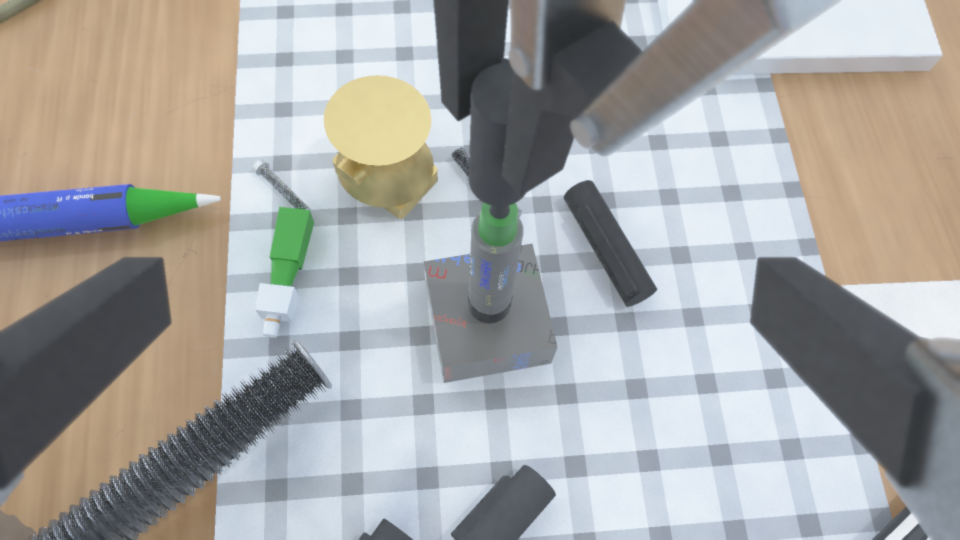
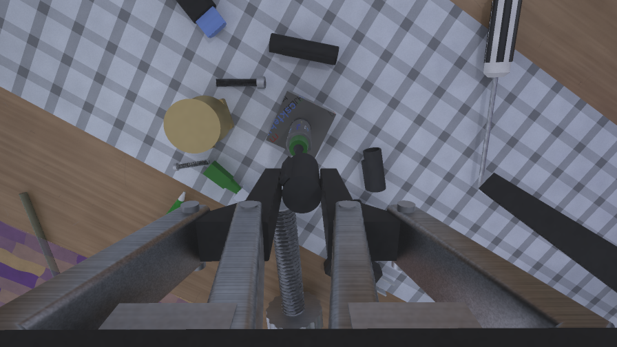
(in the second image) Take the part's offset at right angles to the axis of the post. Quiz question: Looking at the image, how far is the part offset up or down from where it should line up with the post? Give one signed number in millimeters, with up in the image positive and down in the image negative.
-3 mm

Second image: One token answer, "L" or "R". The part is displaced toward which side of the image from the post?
R
